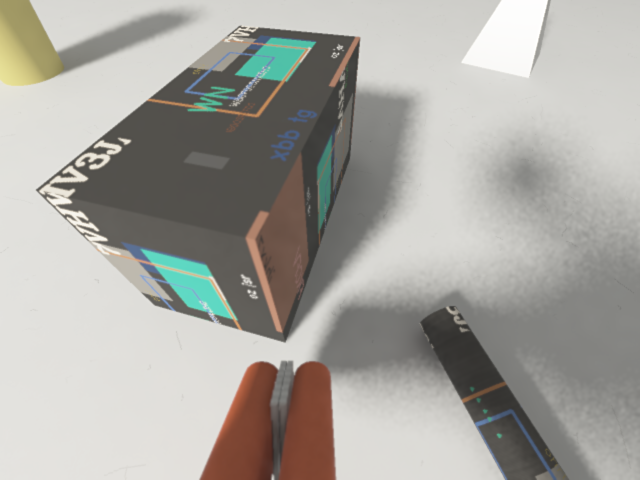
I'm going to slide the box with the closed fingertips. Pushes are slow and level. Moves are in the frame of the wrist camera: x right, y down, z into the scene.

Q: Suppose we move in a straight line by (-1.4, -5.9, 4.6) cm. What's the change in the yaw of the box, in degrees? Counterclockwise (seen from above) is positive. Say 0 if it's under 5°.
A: 0

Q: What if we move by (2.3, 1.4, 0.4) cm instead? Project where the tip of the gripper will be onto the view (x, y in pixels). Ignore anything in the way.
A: (364, 435)

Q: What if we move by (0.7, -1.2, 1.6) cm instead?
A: (313, 336)

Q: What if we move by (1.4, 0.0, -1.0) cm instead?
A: (338, 417)
